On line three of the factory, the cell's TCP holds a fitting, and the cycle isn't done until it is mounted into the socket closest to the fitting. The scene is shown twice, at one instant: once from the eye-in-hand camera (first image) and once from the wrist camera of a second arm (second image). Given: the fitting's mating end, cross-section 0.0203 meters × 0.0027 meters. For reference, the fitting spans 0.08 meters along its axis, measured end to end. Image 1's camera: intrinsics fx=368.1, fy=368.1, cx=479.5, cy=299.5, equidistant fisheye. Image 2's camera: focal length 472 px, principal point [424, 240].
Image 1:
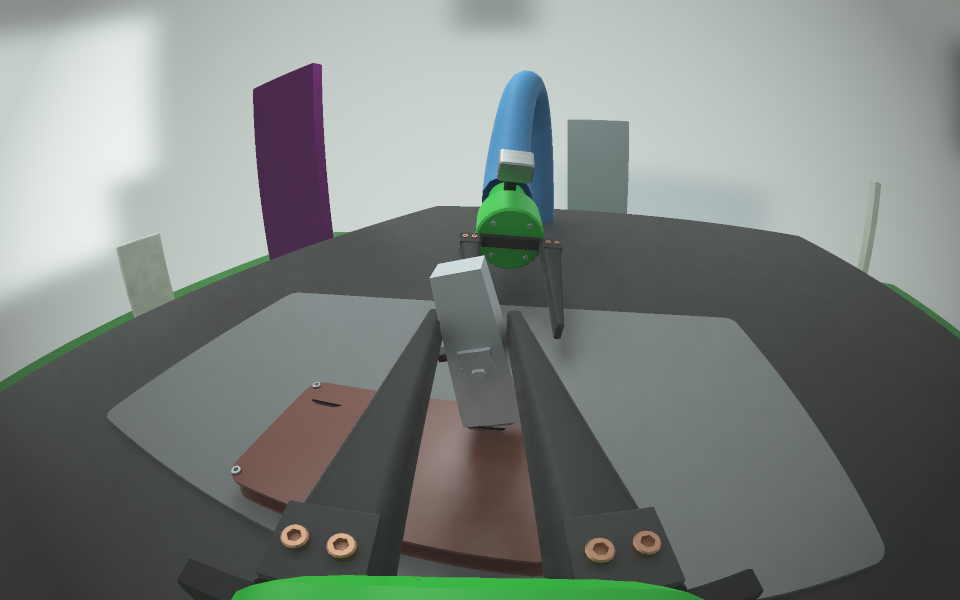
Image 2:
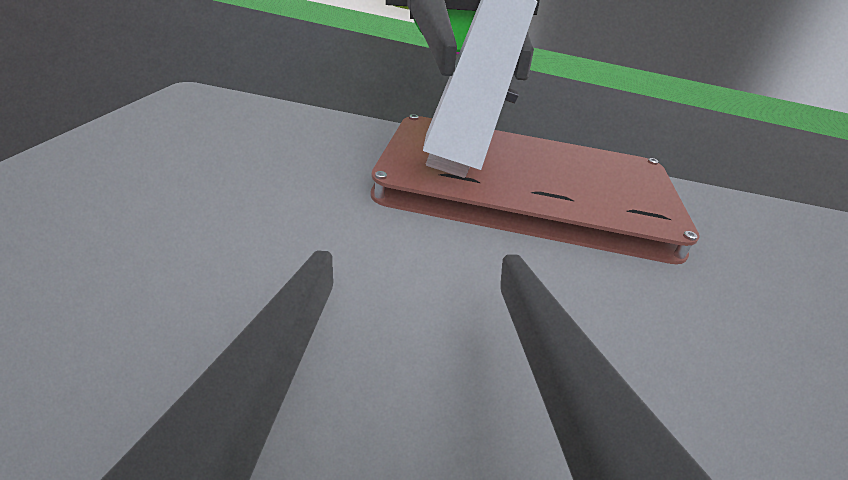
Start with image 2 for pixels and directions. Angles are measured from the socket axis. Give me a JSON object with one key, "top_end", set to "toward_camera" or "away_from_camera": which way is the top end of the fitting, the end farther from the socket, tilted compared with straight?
{"top_end": "away_from_camera"}
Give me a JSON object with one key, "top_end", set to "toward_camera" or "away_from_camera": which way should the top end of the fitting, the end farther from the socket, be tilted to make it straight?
{"top_end": "toward_camera"}
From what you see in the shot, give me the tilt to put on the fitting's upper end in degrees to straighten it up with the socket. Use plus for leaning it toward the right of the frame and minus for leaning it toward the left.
-10°
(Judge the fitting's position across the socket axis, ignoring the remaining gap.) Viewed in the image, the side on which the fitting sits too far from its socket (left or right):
Left
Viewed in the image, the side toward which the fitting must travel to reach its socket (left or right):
Right
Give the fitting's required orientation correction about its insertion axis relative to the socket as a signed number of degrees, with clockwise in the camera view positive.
5°
